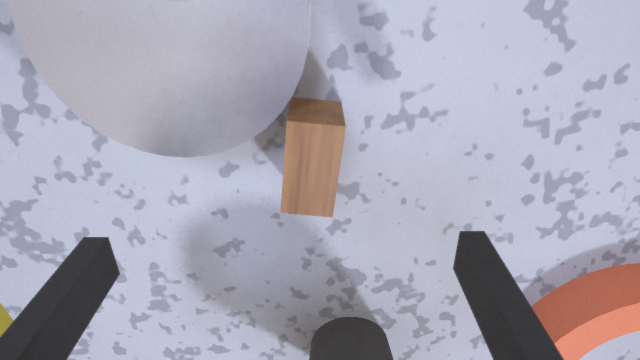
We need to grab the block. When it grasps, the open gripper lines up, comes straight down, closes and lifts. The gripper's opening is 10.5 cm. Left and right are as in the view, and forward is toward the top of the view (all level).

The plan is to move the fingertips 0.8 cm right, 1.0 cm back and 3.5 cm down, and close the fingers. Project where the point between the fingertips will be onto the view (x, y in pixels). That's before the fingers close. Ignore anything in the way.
(311, 214)

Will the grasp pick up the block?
Yes.

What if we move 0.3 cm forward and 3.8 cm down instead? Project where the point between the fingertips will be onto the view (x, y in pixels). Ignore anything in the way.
(291, 183)

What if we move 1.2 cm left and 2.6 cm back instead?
(254, 311)

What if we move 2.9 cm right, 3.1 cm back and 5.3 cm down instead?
(359, 231)
